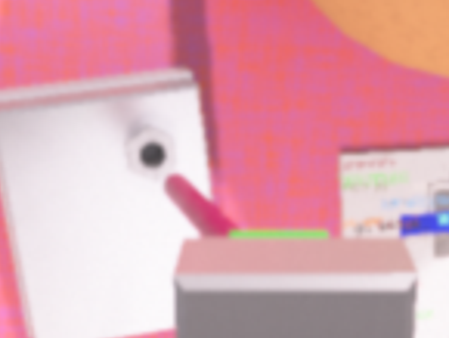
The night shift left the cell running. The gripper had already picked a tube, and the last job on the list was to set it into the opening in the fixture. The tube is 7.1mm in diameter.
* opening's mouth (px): [152, 155]
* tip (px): [176, 186]
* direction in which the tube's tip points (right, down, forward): [-0.27, -0.30, 0.91]
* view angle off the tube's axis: 15°
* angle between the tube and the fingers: 15°
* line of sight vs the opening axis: 14°
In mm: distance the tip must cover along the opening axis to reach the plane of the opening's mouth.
Hard to tell from nearly end-on: about 12 to 43 mm. A look from the side would settle it.
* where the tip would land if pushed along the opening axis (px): [152, 155]
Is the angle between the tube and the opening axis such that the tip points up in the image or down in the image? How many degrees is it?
down, 3°
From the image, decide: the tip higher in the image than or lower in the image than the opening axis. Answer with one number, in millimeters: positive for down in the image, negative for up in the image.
-0.1
